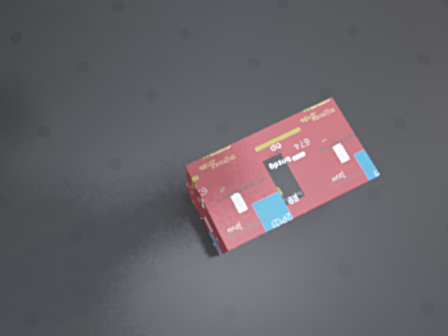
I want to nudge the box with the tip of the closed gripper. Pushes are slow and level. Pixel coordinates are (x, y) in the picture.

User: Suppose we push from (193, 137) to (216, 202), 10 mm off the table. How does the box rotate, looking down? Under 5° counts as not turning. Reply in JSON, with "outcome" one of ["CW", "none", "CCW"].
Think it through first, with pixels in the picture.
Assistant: In the picture, it goes mostly down.
The center of mass is at (269, 184). Projected to the push's height, it's at (263, 191).
The push's line passes left of the center of mass.
Pushing down, left of the center of mass, turns it counterclockwise.
Answer: {"outcome": "CCW"}
